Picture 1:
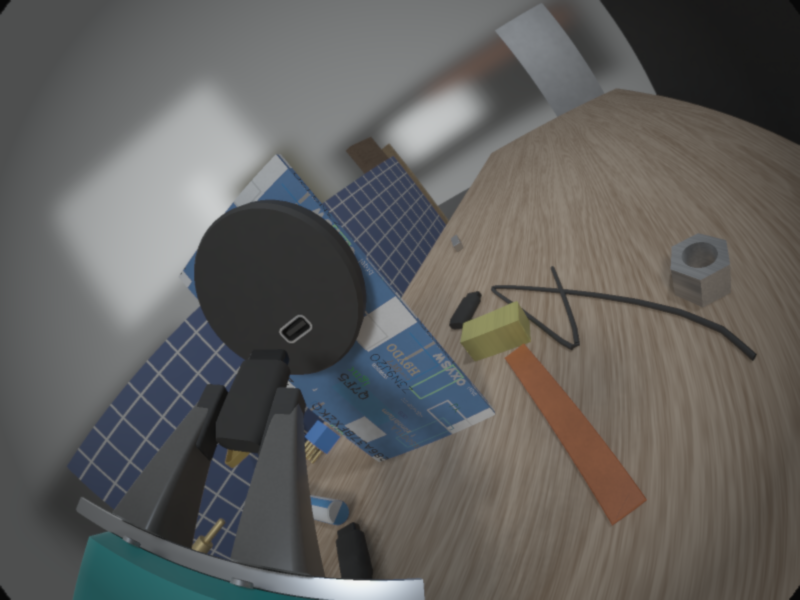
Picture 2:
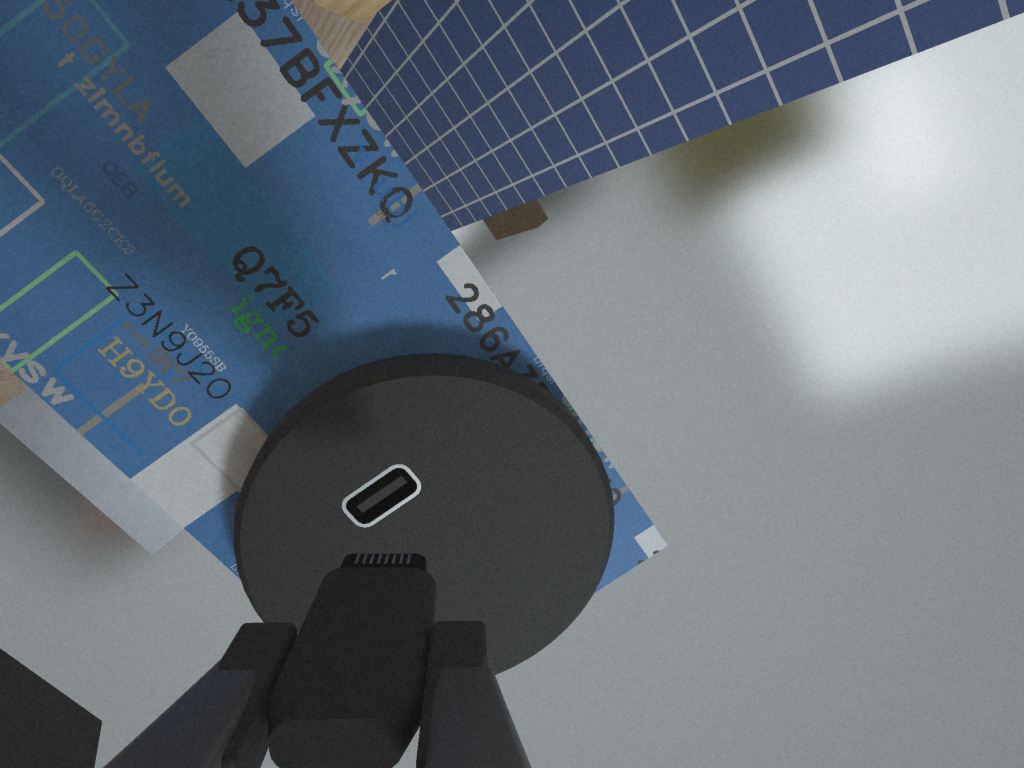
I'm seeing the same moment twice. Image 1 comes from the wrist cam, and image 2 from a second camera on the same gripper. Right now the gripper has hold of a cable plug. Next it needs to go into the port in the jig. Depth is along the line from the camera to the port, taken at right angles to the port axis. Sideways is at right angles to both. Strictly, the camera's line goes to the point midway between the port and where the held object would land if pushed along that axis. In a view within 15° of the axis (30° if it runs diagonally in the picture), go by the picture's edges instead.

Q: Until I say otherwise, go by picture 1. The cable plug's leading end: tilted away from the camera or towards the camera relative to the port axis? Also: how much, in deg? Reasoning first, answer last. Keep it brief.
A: Leading end at [270, 355]
30 mm back along its center line: [249, 414]
If it were straight, that would be at [238, 407]
The difference has a component of 1.1 px away from the camera
At about 1.5 px/mm, that's 1.1 / 1.5 = 0.7 mm
Its back end leans asin(0.7 / 30) = 1° that way, so its leading end points towards the camera
Answer: 1 degree towards
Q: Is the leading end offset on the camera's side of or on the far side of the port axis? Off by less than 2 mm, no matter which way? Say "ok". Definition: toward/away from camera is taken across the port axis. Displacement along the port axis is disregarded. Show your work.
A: Picture 1: leading end at [270, 355], port at [295, 329]
Picture 2: leading end at [385, 569], port at [381, 496]
Let g be the gap along the axis, d the offset away from picture 1's camera, and s the offset to the right in picture 1
s ≈ -2.9 mm
In picture 1 it looks 14.7 mm out along the axis: 0.64 g + 0.77 d + 0.01 s = 14.7
In picture 2 it looks 14.0 mm out along the axis: 0.5 g - 0.73 d - 0.47 s = 14.0
Solving: g = 24.0 mm, d = -0.8 mm
Answer: ok
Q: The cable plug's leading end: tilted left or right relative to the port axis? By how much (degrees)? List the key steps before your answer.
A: Leading end at [270, 355]
30 mm back along its center line: [249, 414]
If it were straight, that would be at [238, 407]
The difference has a component of 12.7 px right
At about 2.92 px/mm, that's 12.7 / 2.92 = 4.3 mm
Its back end leans asin(4.3 / 30) = 8° that way, so its leading end points left
Answer: 8 degrees left
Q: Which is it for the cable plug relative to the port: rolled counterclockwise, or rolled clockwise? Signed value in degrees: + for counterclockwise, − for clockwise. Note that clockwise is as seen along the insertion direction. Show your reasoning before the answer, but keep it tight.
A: Across its leading end, its midline runs from [253, 355] to [288, 355]
Matched to the port, that would run from [260, 363] to [282, 346]
So it's rolled about 36° clockwise
Answer: -36
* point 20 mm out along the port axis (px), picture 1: [279, 354]
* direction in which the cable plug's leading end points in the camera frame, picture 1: [-0.04, -0.55, 0.84]
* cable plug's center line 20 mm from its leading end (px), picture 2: [367, 634]
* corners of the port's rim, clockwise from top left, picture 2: [341, 504], [400, 464], [421, 488], [363, 527]
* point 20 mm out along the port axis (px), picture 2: [376, 546]
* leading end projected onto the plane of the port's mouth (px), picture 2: [389, 505]
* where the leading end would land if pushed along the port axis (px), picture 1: [291, 324]
